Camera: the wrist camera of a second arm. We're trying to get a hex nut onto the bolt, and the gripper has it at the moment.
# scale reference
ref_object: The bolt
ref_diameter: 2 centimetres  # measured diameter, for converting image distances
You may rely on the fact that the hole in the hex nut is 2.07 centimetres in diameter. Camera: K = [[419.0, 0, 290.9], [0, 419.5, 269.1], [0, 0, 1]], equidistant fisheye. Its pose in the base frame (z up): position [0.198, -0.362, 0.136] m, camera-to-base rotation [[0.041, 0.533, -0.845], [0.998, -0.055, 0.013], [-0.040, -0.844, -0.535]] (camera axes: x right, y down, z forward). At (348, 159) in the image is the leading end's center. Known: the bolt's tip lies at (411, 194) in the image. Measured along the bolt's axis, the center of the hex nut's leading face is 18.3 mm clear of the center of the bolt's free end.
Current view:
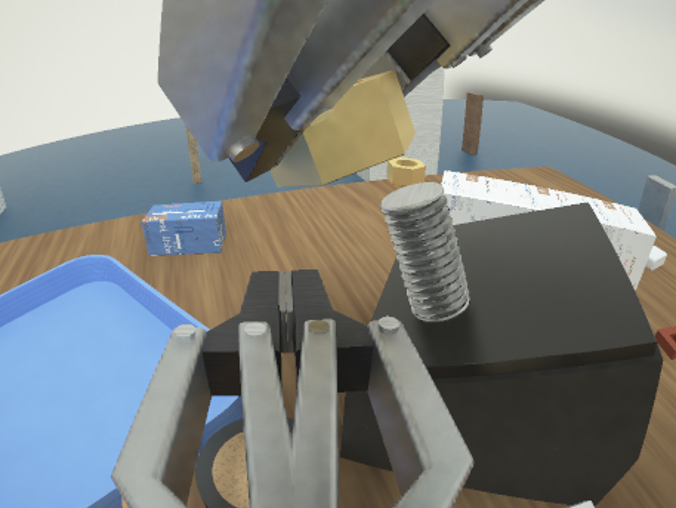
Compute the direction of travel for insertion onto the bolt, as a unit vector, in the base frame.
[0.15, 0.33, -0.93]

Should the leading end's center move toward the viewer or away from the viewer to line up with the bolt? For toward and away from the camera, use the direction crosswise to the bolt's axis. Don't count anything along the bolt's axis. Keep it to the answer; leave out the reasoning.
away

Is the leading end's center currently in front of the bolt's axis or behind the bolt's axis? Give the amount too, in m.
0.0160 m in front

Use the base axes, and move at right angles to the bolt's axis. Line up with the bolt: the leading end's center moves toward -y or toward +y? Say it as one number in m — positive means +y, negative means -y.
0.0147

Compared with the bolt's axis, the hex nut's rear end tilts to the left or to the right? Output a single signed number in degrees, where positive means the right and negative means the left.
0.4

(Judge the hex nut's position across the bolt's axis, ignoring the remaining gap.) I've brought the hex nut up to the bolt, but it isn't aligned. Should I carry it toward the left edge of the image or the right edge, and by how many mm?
The right edge, 13.0 mm

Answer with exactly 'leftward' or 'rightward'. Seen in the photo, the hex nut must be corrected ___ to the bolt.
rightward

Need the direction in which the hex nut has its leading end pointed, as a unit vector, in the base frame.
[0.14, 0.32, -0.94]
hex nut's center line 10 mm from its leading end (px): (334, 121)
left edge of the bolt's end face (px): (381, 203)
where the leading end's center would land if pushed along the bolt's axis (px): (371, 226)
